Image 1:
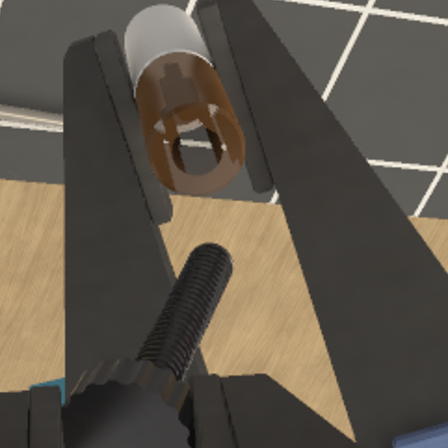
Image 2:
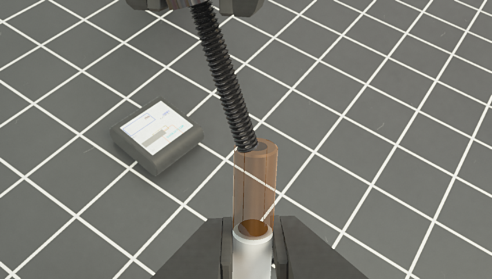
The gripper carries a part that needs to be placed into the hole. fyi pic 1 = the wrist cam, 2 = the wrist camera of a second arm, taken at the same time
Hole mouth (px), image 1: (197, 151)
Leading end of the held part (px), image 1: (211, 262)
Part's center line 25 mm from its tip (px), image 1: (137, 412)
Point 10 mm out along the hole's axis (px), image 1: (209, 188)
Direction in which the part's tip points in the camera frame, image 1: [0.26, -0.36, 0.89]
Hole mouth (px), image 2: (255, 146)
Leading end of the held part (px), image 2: (248, 147)
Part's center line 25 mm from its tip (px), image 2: (200, 4)
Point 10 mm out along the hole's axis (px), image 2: (257, 96)
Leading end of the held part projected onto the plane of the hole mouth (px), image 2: (247, 167)
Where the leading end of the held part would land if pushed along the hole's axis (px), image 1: (207, 246)

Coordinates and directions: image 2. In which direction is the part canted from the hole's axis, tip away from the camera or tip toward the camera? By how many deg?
Toward, 1 degree

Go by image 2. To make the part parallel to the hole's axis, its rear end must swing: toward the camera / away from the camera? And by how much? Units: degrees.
Toward, 1 degree

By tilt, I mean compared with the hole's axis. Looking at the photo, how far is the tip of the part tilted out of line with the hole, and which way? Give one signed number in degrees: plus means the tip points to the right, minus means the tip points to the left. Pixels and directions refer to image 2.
18°

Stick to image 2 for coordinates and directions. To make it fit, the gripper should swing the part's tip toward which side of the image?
Left

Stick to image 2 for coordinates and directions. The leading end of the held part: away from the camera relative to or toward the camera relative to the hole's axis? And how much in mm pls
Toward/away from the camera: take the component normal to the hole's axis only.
Toward, 8.7 mm

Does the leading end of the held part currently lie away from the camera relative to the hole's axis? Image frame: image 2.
No
